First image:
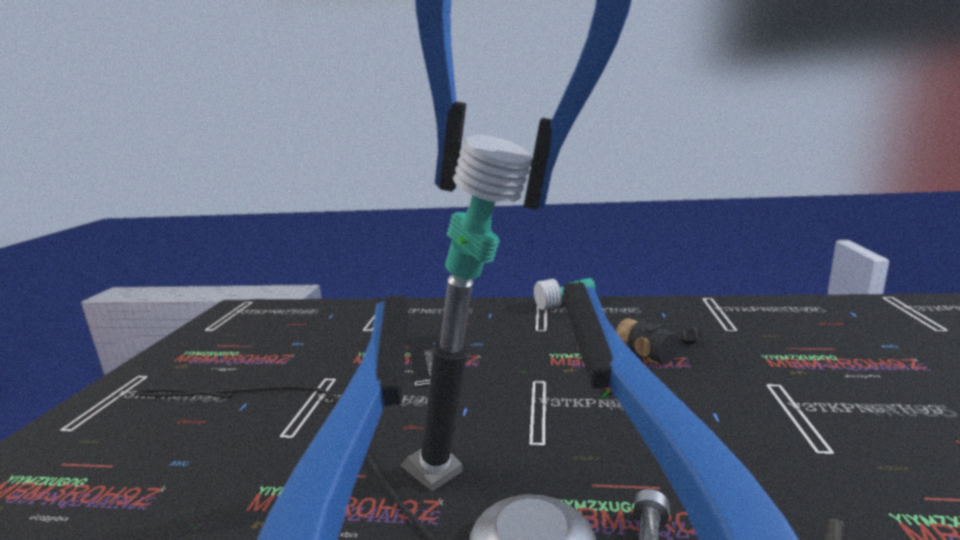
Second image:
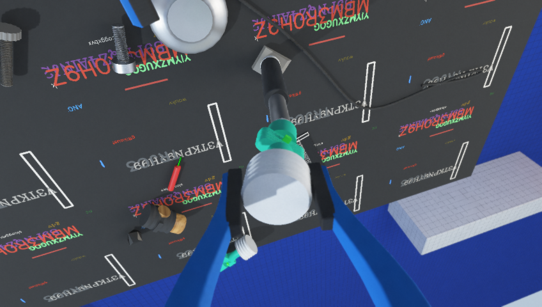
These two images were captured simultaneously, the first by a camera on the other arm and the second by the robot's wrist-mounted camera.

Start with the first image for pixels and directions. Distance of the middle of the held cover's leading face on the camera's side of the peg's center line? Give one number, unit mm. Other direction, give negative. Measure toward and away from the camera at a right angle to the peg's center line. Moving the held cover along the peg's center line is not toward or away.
0.1
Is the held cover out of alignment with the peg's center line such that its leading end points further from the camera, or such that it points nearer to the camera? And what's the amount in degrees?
1° further
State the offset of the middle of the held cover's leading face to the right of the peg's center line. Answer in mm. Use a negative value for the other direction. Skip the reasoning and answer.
0.4
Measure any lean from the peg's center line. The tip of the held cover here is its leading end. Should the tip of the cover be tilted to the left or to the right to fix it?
The tip should be tilted to the right.
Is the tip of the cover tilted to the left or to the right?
The tip is tilted to the left.
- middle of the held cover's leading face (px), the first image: (463, 269)
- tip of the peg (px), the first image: (461, 277)
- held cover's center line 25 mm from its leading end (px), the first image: (475, 227)
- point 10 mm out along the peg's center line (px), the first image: (463, 260)
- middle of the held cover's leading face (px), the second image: (281, 132)
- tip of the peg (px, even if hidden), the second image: (281, 128)
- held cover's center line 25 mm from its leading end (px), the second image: (280, 153)
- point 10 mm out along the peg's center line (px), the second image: (283, 135)
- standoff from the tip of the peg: 5.1 mm
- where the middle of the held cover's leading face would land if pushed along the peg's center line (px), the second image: (281, 128)
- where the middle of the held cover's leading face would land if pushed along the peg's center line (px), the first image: (461, 277)
